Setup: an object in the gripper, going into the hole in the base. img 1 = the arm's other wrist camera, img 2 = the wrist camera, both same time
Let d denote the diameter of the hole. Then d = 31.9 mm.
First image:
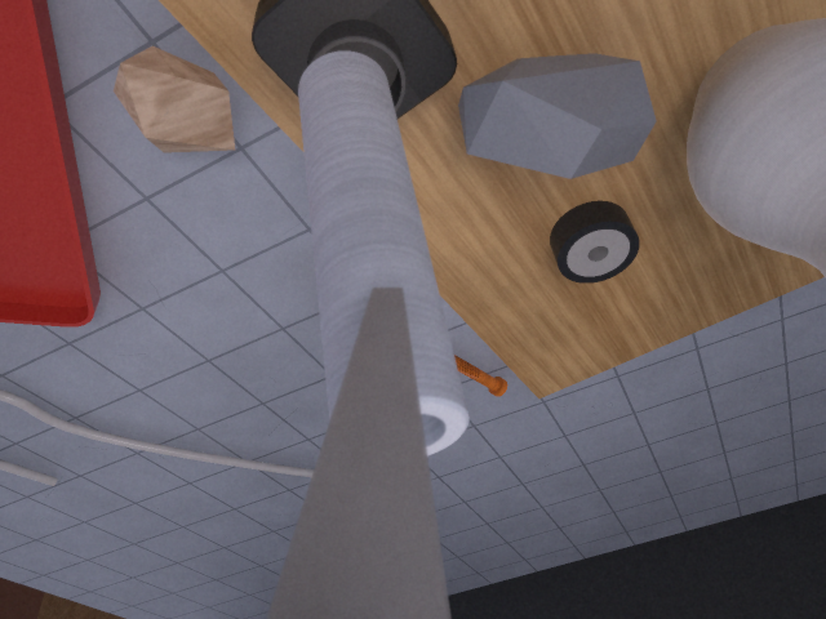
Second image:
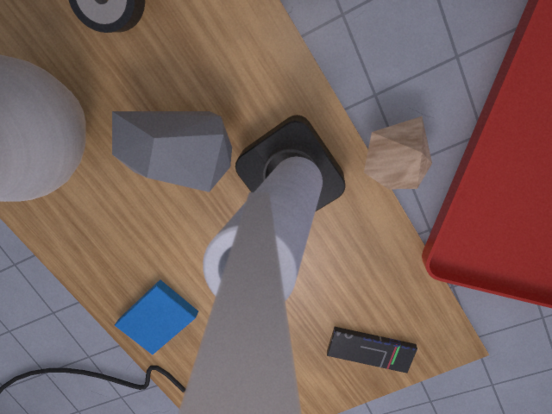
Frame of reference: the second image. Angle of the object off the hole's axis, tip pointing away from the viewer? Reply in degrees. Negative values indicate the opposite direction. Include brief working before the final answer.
If it were straight, the object would be seen about 20° from end-on
It's seen about 15° from end-on
Its tail end leans 20 - 15 = 5° toward the viewer, so its tip points away from the viewer
Answer: 5
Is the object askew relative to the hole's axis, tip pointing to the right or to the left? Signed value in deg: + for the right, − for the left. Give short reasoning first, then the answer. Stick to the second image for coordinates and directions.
Tip at (297, 181)
50 mm back along its center line: (285, 204)
If it were straight, that would be at (292, 214)
The difference has a component of 8.8 px to the left
At about 1.98 px/mm, that's 8.8 / 1.98 = 4.4 mm
Its tail end leans asin(4.4 / 50) = 5° that way, so its tip points to the right
Answer: 5
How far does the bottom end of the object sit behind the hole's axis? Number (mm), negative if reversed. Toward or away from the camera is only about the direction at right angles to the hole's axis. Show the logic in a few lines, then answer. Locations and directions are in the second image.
The second image: tip at (297, 181), hole at (290, 176)
The first image: tip at (344, 92), hole at (356, 86)
Let g be the gap along the axis, d the offset away from the second image's camera, and s the offset to the right in the second image
s ≈ 4.7 mm
In the second image it looks 2.4 mm out along the axis: 0.33 g + 0.94 d - 0.03 s = 2.4
In the first image it looks 2.0 mm out along the axis: 0.46 g - 0.88 d - 0.13 s = 2.0
Solving: g = 6.5 mm, d = 0.4 mm
Answer: 0.4
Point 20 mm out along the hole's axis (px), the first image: (358, 115)
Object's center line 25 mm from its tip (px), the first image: (351, 138)
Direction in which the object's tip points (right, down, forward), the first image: [-0.16, -0.79, 0.59]
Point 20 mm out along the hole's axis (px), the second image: (288, 187)
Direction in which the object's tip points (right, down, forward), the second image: [0.16, -0.28, 0.94]
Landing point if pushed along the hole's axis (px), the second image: (297, 178)
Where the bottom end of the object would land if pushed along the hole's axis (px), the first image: (343, 83)
